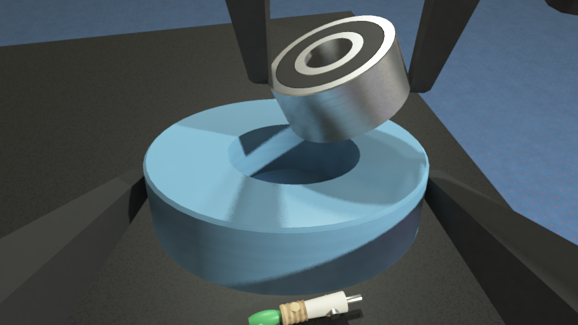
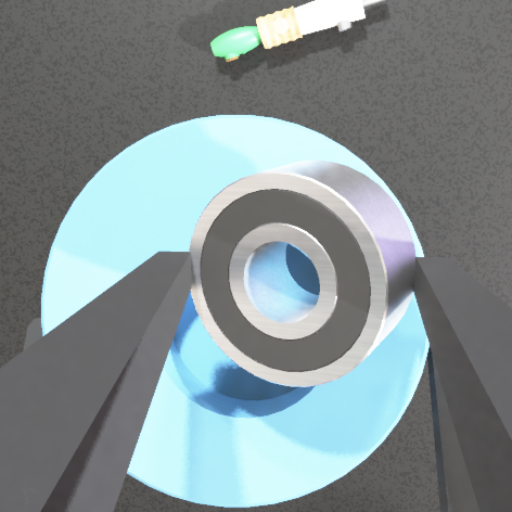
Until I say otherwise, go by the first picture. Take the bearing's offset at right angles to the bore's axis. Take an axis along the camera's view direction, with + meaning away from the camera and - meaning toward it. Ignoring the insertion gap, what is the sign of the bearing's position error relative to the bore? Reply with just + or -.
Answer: +
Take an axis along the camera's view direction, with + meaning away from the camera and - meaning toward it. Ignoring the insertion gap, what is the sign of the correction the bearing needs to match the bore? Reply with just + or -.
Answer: -
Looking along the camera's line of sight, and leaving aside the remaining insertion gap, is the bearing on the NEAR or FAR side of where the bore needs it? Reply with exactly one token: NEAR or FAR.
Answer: FAR
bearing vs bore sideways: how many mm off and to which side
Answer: 14.9 mm, right
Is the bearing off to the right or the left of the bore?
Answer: It's off to the right.
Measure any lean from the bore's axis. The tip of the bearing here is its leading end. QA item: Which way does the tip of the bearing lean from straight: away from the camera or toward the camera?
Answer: The tip leans 14.2° away from the camera.
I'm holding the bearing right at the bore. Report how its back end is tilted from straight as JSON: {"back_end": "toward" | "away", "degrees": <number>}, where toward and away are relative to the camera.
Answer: {"back_end": "toward", "degrees": 14.2}
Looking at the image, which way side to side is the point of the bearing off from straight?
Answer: Right
